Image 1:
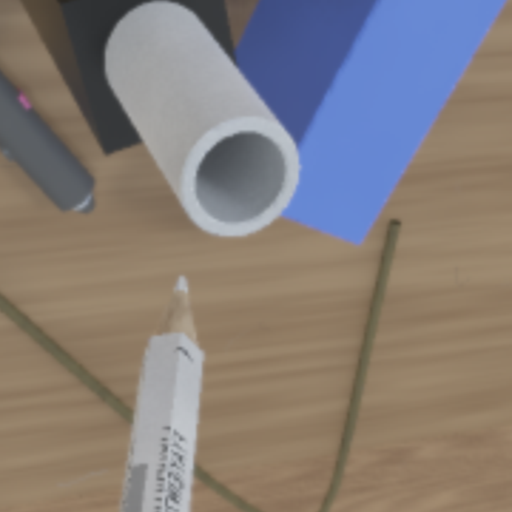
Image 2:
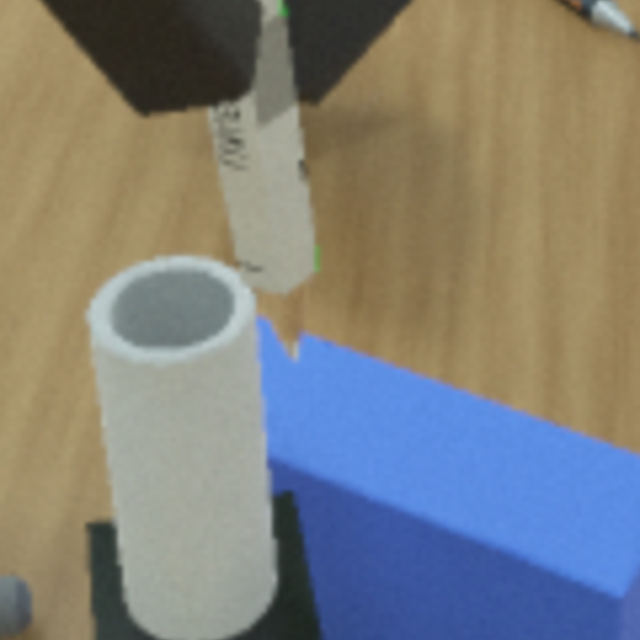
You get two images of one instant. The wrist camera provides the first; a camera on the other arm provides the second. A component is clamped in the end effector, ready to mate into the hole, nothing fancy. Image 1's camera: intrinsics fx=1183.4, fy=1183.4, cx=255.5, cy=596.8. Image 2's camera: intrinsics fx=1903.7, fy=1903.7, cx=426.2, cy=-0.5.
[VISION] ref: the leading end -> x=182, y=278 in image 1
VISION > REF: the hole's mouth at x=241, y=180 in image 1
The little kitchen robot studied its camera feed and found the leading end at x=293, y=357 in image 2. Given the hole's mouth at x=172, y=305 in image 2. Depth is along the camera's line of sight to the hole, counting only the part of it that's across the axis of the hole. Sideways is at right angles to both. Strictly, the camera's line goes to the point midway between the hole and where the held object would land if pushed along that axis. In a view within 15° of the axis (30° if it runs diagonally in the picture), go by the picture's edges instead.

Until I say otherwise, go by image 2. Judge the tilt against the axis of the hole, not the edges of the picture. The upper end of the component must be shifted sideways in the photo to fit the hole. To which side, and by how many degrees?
Right, 3.6°
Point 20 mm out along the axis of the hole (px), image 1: x=292, y=254
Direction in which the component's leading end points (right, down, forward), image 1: [0.02, -0.73, 0.69]
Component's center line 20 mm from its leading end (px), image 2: x=276, y=253
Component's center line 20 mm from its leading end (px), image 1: x=172, y=360
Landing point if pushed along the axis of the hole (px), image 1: x=181, y=276

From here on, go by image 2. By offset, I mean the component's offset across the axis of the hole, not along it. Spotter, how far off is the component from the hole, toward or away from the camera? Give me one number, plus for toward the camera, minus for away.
+11.0 mm

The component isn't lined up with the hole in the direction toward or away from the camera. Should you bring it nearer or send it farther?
Farther
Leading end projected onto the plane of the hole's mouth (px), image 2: x=293, y=362
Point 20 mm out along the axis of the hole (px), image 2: x=155, y=148

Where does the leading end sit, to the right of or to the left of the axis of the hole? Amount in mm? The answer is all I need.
11.9 mm right

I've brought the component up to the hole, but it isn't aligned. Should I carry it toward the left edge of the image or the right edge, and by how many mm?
The left edge, 11.9 mm
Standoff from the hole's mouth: 0.7 mm

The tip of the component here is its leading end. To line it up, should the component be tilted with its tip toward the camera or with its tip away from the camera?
Tilt it 20.4° with its tip toward the camera.

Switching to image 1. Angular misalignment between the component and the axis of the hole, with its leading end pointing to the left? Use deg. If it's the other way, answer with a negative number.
-18.0

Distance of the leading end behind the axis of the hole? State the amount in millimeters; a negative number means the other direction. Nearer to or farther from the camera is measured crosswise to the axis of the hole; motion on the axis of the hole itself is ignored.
7.6

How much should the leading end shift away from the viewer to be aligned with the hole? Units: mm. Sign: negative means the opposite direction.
-7.6

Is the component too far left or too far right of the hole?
left
